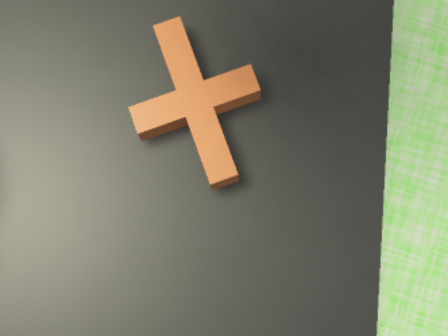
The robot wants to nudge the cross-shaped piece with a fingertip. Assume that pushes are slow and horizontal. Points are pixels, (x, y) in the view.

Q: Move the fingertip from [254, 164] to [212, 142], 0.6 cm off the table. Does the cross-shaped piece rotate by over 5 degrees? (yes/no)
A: yes
